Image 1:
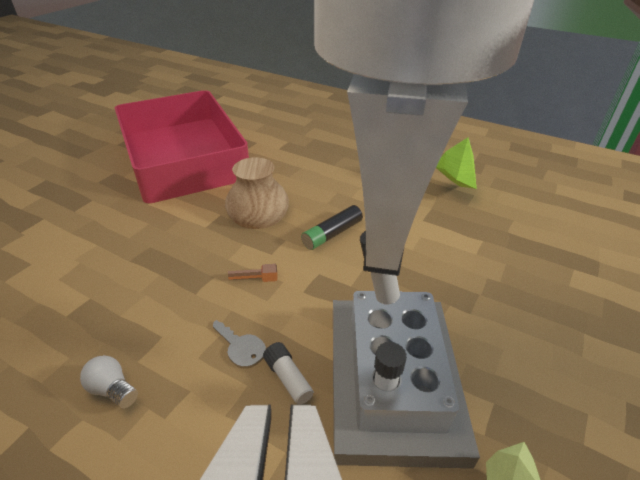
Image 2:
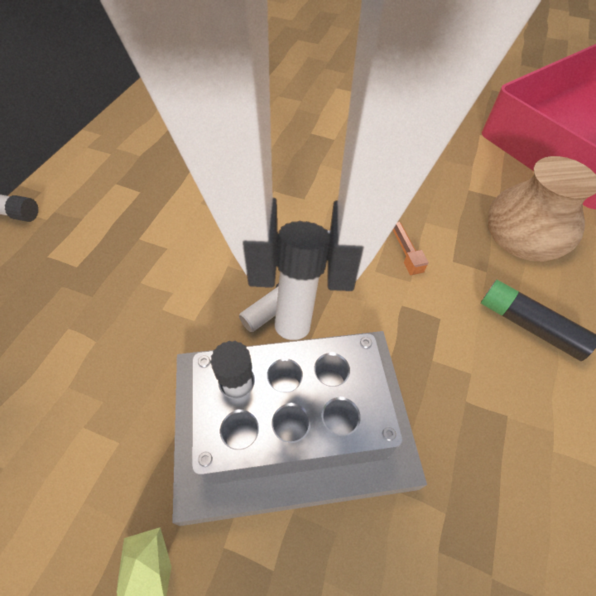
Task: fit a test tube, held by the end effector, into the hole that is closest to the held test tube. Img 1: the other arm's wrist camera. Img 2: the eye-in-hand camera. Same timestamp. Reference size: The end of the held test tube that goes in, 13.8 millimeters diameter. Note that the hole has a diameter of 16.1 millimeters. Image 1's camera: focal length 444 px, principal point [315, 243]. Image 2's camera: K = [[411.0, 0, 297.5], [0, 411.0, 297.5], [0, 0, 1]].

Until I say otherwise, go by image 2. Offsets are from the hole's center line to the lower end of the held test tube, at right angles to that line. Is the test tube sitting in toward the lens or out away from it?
out
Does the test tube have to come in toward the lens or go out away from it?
in
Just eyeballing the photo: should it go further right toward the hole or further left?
It should go further left.
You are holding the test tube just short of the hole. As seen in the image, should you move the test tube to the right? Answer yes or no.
No
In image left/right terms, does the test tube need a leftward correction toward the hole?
Yes
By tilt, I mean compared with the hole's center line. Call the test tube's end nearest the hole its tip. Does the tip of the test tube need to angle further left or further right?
Further right
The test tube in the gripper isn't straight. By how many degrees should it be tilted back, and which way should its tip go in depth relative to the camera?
15.2°, tip away from the camera
